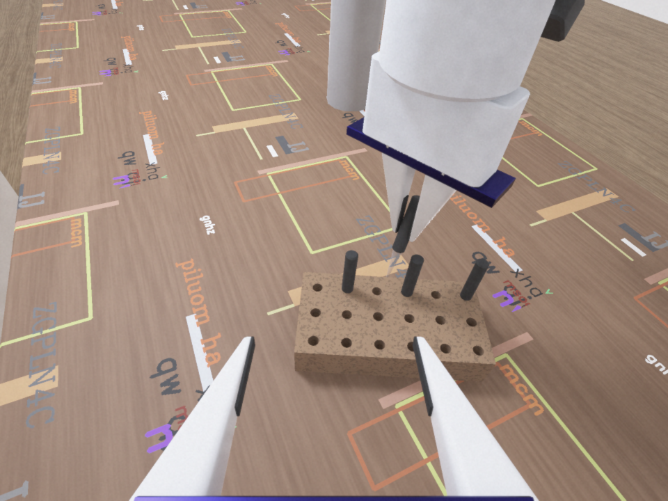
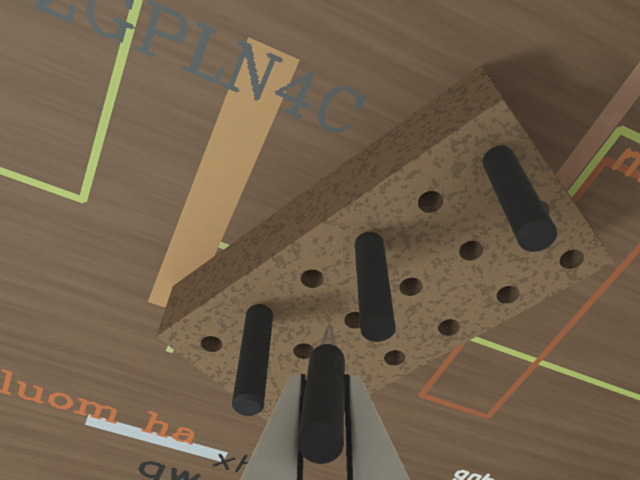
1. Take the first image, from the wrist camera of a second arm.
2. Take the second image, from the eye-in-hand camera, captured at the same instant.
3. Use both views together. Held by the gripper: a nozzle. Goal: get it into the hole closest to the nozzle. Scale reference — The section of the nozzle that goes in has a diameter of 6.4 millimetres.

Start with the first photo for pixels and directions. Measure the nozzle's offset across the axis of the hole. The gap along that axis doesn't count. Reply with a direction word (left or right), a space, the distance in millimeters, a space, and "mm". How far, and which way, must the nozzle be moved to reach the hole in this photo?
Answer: left 4.7 mm
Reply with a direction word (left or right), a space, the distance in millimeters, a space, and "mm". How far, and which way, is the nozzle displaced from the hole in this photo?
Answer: right 4.7 mm
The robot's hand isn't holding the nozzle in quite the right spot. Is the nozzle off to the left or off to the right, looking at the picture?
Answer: It's off to the right.
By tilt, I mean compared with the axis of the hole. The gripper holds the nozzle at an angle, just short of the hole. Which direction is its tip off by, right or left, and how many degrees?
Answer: Left, 7 degrees
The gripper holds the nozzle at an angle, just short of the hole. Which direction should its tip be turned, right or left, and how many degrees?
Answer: Right, 7 degrees
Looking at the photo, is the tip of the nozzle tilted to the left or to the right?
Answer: To the left.
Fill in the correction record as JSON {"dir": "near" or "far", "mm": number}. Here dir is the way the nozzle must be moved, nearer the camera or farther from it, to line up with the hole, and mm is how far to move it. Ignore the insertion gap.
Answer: {"dir": "far", "mm": 2.4}
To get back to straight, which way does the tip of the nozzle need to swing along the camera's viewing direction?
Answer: Away from the camera
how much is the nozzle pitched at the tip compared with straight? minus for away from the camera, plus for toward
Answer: +20°
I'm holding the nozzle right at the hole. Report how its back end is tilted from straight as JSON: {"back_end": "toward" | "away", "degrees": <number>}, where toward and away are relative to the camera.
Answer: {"back_end": "away", "degrees": 20}
